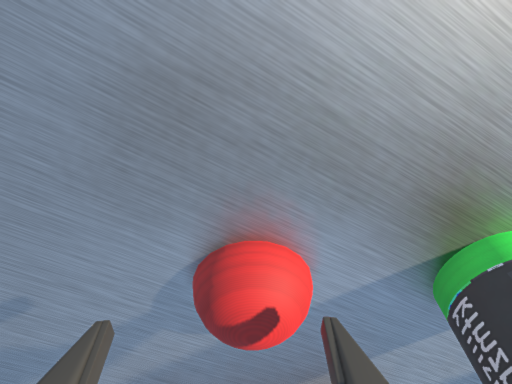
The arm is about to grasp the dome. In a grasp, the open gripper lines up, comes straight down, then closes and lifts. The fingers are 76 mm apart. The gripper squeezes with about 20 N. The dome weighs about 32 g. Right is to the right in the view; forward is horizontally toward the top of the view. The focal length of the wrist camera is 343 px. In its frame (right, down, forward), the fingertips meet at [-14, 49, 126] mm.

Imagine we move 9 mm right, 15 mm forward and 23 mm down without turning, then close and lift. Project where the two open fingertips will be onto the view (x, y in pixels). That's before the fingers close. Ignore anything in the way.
[145, 251] and [336, 249]

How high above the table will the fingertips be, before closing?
15 mm

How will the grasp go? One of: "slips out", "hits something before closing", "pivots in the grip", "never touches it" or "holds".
never touches it
